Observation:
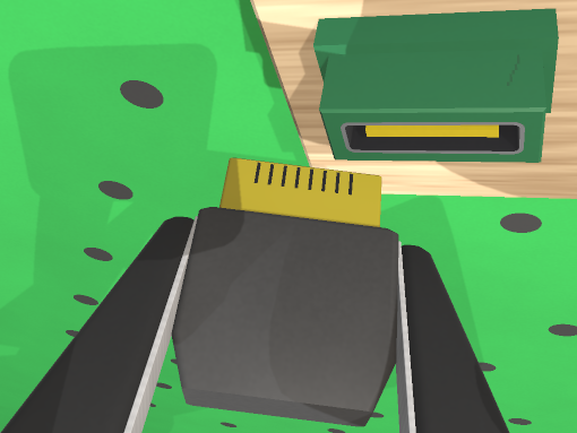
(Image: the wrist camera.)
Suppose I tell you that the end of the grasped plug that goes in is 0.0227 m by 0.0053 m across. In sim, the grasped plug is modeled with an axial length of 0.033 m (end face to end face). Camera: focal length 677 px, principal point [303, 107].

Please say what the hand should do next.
Tilt the grasped plug's rear end 3 degrees left, pivoting on its leading end. Roll it 16 degrees counterclockwise, as seen from its rear end. Shift the grasped plug 17.3 mm right and 10.1 mm toward the camera. Then guide it straight in.
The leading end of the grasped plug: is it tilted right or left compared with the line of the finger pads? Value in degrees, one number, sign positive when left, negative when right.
0
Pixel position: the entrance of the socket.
[430, 138]
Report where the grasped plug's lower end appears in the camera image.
[304, 174]
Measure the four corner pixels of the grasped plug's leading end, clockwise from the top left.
[229, 156], [382, 174], [377, 192], [230, 174]
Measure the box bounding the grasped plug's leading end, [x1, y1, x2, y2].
[229, 156, 382, 192]
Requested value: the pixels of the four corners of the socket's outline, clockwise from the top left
[344, 125], [520, 124], [518, 151], [350, 149]
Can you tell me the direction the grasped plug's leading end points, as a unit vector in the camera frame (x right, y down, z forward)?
[0.10, -0.79, 0.60]
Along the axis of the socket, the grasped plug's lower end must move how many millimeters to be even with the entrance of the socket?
2.4 mm
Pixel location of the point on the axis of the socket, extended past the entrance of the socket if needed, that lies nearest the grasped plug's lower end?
[429, 152]
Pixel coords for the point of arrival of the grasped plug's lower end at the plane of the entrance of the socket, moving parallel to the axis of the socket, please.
[307, 161]
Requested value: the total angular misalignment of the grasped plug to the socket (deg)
3
